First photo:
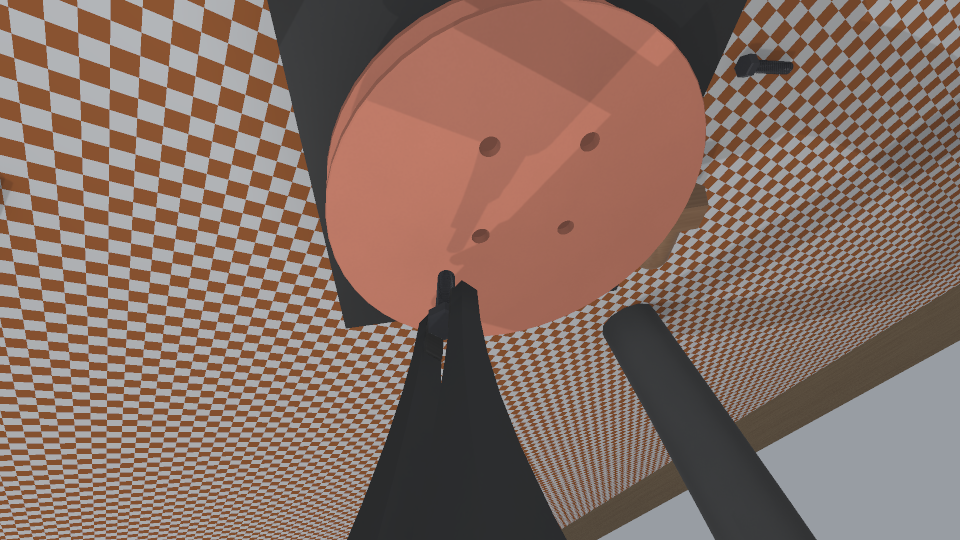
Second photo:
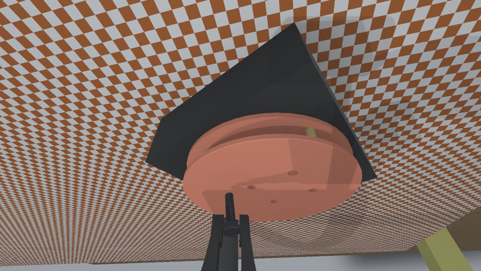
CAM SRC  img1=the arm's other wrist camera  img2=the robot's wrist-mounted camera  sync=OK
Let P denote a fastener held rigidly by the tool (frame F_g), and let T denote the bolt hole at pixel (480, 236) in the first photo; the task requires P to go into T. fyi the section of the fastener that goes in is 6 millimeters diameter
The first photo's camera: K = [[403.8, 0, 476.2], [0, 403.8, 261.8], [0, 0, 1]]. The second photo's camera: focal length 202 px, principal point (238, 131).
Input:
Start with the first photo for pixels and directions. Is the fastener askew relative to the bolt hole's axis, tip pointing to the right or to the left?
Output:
right

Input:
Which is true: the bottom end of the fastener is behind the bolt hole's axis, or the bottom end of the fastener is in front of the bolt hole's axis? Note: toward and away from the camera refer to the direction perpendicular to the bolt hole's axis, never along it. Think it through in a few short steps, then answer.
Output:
The first photo: tip at (446, 277), bolt hole at (480, 236)
The second photo: tip at (229, 195), bolt hole at (251, 187)
Let g be the gap along the axis, d the offset away from the first photo's camera, and s the offset to the right in the first photo
s ≈ -15.6 mm
In the first photo it looks 8.7 mm out along the axis: 0.67 g + 0.74 d + 0.06 s = 8.7
In the second photo it looks -15.6 mm across the axis (right is positive): -0.63 d + 0.77 s = -15.6
Solving: g = 8.1 mm, d = 5.7 mm
Answer: behind

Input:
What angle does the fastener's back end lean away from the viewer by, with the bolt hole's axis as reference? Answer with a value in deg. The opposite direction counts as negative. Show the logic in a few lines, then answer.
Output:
Tip at (446, 277)
20 mm back along its center line: (445, 310)
If it were straight, that would be at (458, 322)
The difference has a component of 13.0 px toward the viewer
At about 2.06 px/mm, that's 13.0 / 2.06 = 6.3 mm
Its back end leans asin(6.3 / 20) = 18° that way, so its tip points away from the viewer
Answer: -18
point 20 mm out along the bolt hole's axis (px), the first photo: (496, 276)
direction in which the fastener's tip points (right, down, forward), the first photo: [-0.05, -0.46, 0.89]
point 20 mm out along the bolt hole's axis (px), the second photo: (252, 215)
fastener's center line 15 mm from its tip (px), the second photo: (230, 213)
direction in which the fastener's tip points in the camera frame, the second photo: [-0.08, -0.49, 0.87]
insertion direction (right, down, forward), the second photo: [0.01, -0.75, 0.67]
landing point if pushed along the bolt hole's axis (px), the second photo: (229, 184)
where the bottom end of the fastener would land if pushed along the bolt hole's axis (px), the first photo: (441, 260)
